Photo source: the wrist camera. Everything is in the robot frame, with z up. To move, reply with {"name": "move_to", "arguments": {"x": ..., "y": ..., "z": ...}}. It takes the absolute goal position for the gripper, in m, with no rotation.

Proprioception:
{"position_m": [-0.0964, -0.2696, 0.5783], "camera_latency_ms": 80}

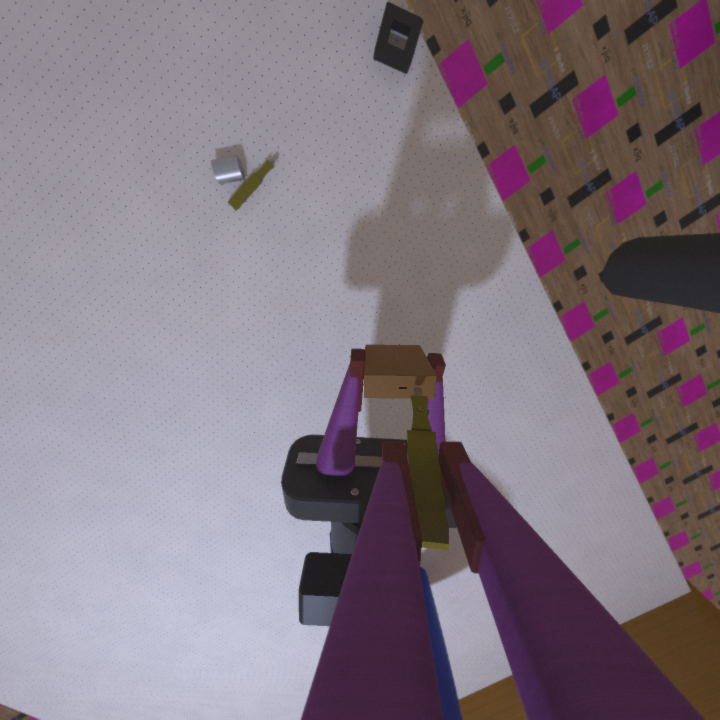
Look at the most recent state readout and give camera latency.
80 ms
